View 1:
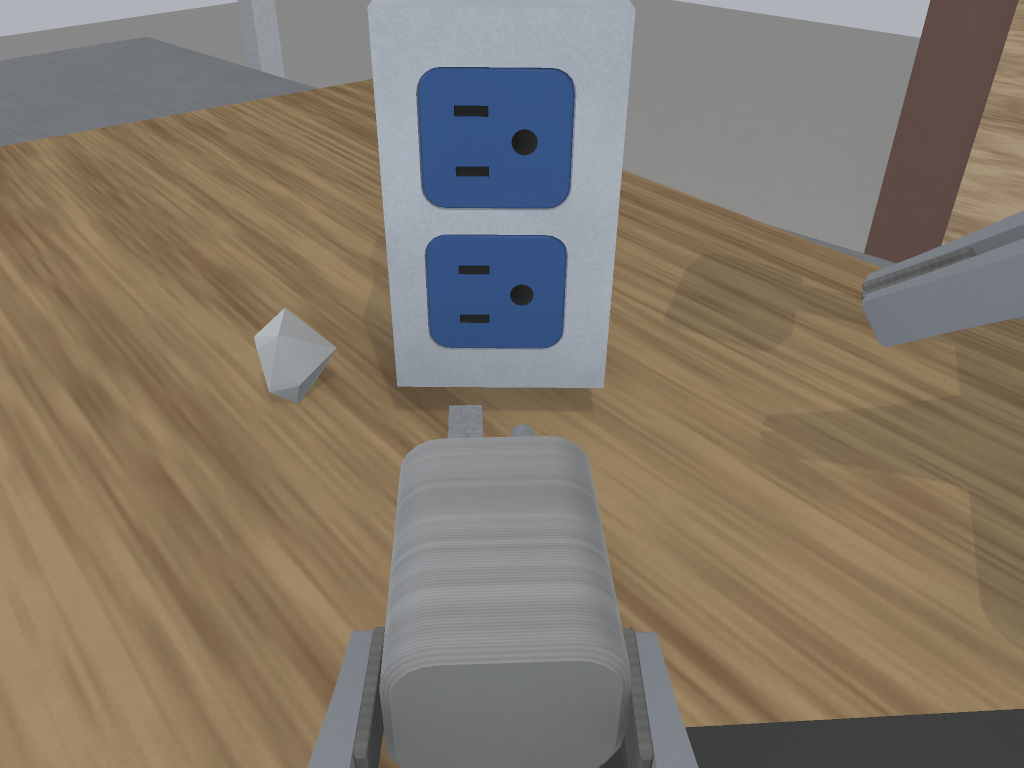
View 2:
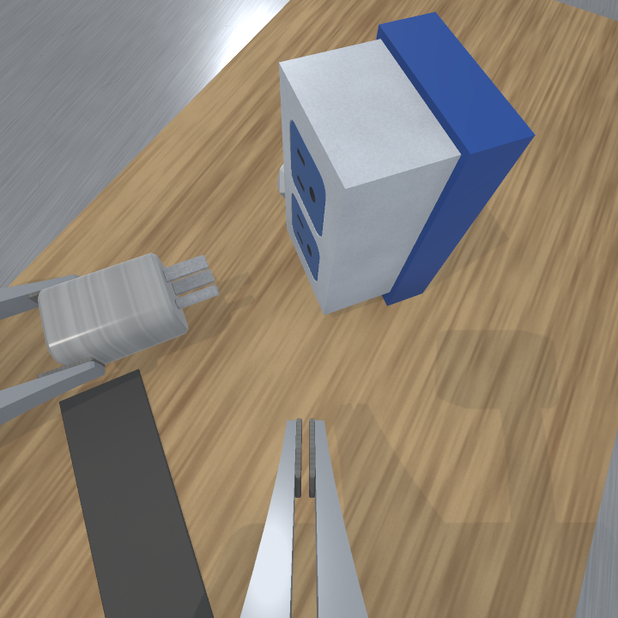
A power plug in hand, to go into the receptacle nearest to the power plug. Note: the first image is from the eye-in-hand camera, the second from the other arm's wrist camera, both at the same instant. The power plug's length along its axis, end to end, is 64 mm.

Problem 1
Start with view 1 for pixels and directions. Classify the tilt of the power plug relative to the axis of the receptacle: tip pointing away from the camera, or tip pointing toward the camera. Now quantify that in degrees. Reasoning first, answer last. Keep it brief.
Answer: If it were straight, the power plug would be seen about 37° from end-on
It's seen about 37° from end-on
Its tail end leans 37 - 37 = 0°
Answer: 0 degrees

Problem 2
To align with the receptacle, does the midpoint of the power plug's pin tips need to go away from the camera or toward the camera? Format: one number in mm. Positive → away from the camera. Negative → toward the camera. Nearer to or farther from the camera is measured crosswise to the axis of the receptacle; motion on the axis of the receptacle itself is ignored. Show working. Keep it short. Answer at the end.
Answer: View 1: tip at (492, 433), receptacle at (496, 294)
View 2: tip at (213, 278), receptacle at (304, 239)
Let g be the gap along the axis, d the offset away from view 1's camera, and s the offset to the right in view 1
s ≈ 0.0 mm
In view 1 it looks 27.0 mm out along the axis: 0.47 g + 0.88 d = 27.0
In view 2 it looks 42.7 mm out along the axis: 0.98 g + 0.18 d - 0.1 s = 42.7
Solving: g = 42.1 mm, d = 8.2 mm
Answer: -8.2

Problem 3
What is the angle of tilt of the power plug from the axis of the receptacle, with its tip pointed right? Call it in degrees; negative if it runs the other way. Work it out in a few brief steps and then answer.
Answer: Tip at (492, 433)
50 mm back along its center line: (502, 638)
If it were straight, that would be at (486, 638)
The difference has a component of 15.8 px right
At about 6.81 px/mm, that's 15.8 / 6.81 = 2.3 mm
Its tail end leans asin(2.3 / 50) = 3° that way, so its tip points left
Answer: -3

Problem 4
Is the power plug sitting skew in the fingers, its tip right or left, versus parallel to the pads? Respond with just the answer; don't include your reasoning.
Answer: left

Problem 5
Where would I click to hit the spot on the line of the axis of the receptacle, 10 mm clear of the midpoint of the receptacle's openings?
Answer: (495, 316)

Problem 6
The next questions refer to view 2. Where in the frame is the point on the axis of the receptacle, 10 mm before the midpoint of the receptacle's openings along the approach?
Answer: (282, 246)

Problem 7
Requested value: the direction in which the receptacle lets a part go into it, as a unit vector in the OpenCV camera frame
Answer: [0.93, -0.32, 0.16]

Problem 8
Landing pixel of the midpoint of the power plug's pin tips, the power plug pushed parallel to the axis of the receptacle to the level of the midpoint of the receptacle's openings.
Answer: (304, 249)

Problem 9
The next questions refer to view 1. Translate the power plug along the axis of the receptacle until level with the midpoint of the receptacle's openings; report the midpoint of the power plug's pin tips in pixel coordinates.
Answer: (495, 326)

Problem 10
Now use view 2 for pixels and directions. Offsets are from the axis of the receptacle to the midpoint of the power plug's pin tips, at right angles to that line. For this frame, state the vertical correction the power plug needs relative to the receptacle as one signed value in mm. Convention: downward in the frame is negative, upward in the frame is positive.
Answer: +4.0 mm

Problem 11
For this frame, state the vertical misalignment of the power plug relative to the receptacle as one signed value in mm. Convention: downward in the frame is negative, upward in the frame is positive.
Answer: -4.0 mm
